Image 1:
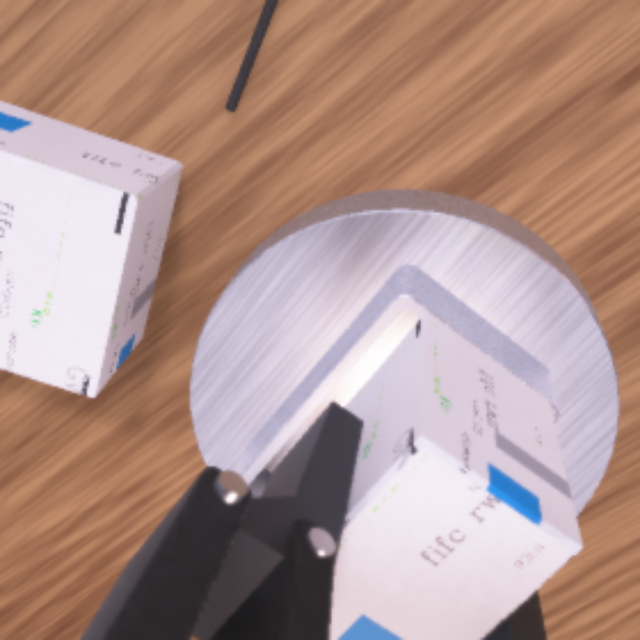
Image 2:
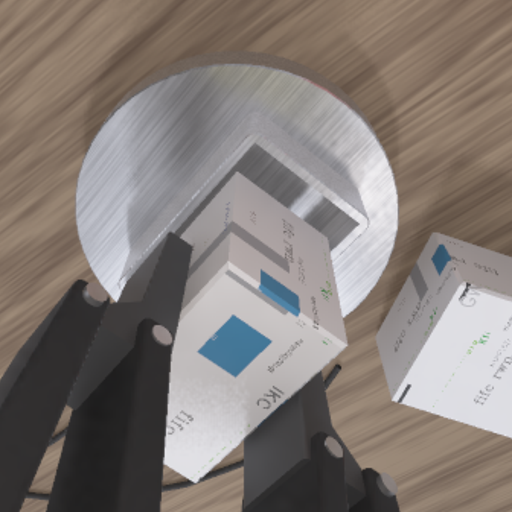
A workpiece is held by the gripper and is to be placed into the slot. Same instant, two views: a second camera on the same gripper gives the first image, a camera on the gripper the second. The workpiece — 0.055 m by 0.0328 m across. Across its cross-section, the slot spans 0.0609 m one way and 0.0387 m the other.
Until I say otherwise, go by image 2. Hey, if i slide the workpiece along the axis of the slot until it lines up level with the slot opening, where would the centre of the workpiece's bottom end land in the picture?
(223, 267)
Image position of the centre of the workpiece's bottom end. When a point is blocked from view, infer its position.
(223, 268)
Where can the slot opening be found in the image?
(239, 256)
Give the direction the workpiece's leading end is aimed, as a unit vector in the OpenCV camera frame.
[0.08, -0.39, 0.92]
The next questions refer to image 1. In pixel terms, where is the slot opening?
(386, 457)
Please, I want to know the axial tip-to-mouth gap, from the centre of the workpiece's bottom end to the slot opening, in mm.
0.3
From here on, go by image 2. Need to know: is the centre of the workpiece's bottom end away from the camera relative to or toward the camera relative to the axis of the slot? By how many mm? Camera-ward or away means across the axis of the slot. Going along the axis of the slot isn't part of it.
4.4 mm away
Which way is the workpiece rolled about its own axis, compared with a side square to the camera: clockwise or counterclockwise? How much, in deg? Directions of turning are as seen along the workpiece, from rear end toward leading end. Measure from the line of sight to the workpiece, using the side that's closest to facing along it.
32° clockwise
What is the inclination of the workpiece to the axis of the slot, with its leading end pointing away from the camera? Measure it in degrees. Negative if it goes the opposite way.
0
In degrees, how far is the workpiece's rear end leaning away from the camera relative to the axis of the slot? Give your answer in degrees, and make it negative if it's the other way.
0
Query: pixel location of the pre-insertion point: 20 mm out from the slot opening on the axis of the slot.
(237, 294)
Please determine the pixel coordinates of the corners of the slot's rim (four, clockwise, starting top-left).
(254, 142), (359, 223), (225, 353), (126, 285)
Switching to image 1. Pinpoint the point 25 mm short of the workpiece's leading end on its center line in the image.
(402, 511)
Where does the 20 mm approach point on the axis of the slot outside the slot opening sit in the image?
(379, 511)
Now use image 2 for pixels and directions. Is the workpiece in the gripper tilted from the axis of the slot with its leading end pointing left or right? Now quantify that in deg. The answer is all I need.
1° right
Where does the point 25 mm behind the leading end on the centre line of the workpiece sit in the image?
(217, 318)
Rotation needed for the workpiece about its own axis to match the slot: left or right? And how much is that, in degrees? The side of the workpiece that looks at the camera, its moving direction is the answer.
1° right
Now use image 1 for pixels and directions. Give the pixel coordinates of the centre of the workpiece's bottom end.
(407, 442)
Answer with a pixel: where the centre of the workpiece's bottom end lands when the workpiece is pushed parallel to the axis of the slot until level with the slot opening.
(407, 441)
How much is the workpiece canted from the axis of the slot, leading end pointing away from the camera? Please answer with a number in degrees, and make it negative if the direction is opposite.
0
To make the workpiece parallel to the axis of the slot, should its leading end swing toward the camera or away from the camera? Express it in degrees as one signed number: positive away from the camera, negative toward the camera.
0
